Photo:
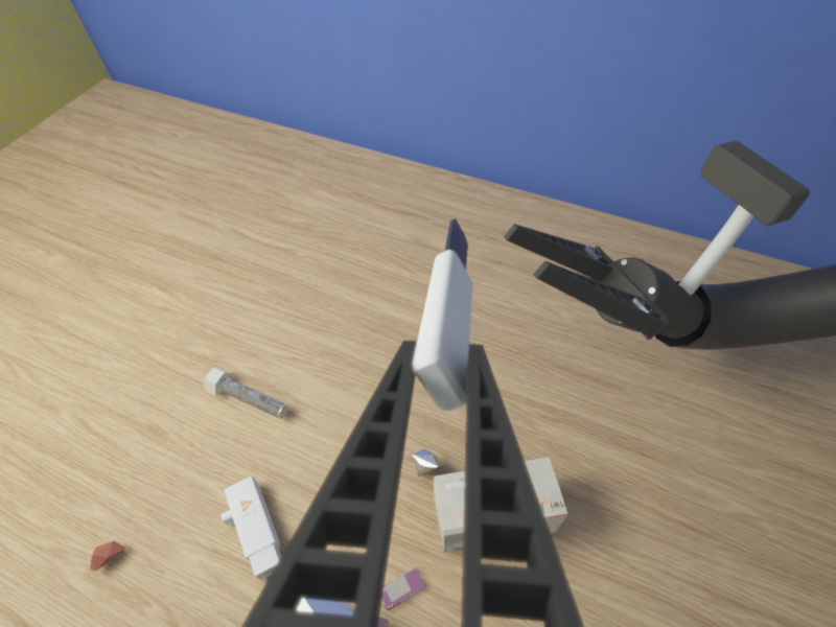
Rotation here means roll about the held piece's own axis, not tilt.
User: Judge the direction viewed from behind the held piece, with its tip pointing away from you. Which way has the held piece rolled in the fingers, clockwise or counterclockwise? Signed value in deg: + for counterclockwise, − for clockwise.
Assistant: 31

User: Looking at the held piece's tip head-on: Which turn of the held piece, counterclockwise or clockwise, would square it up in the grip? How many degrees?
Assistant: Counterclockwise, 31 deg

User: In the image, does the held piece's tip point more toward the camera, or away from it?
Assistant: Away

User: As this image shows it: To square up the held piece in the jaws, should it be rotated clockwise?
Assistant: Yes

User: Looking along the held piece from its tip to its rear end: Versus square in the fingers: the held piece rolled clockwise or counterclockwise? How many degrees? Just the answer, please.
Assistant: Clockwise, 31 deg
